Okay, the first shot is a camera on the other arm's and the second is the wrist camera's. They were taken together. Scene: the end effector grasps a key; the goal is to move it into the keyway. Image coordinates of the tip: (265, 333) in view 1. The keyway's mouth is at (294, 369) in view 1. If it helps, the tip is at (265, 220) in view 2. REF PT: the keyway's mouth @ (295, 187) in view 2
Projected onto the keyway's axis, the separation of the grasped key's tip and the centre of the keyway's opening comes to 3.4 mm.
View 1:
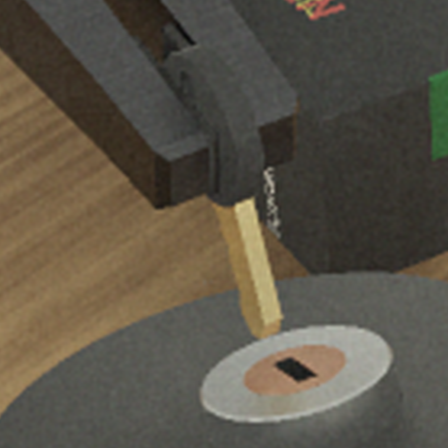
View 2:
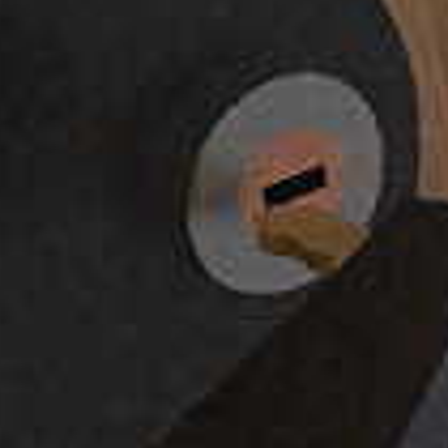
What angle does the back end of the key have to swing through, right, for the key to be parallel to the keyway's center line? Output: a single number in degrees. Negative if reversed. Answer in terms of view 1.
0.1

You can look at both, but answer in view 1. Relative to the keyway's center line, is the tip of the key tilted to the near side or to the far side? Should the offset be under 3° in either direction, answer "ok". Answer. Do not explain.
ok

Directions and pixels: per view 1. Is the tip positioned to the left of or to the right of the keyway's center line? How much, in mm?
Left, 2.6 mm

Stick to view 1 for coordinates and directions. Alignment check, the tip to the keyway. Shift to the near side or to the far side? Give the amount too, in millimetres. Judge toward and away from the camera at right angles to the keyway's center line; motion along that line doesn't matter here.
Near side, 6.2 mm
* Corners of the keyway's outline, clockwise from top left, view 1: (271, 364), (290, 356), (318, 375), (298, 383)
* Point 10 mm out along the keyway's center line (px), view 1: (277, 302)
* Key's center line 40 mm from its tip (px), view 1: (193, 53)
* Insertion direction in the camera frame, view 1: [0.23, 0.90, 0.38]
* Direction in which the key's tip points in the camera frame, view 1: [0.23, 0.90, 0.37]
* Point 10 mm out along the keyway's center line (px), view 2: (356, 214)
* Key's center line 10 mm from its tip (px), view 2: (328, 250)
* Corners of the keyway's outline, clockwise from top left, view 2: (261, 188), (324, 163), (326, 186), (265, 211)
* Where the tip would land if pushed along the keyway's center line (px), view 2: (244, 210)
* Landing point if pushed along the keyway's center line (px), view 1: (271, 355)

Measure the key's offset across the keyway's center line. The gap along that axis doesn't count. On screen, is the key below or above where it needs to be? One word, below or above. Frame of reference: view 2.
below

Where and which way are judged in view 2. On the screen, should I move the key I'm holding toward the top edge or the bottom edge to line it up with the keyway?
top
